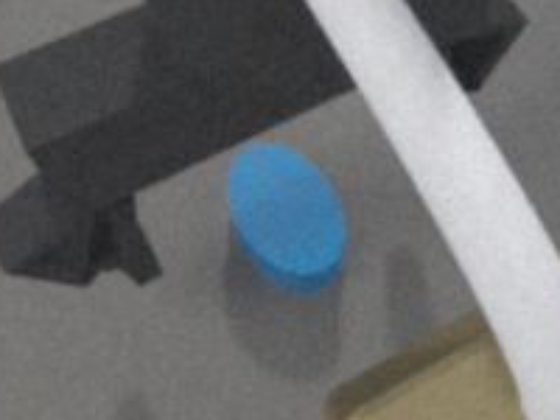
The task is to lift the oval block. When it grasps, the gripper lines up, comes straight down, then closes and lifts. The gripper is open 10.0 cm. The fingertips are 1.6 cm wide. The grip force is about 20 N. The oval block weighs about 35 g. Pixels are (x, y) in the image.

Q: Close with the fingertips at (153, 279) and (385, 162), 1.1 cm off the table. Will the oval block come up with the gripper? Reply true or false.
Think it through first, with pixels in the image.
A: Way in: clear.
The fingers overlap it by 1.3 cm from their tips.
Width at the pads: 3.7 cm
Once gripped, the pads press on it head-on.
Weight: about 35 g
Center of mass: (285, 217), 0.2 cm horizontally from the middle of where it's gripped
The pads can hold that.
Answer: true
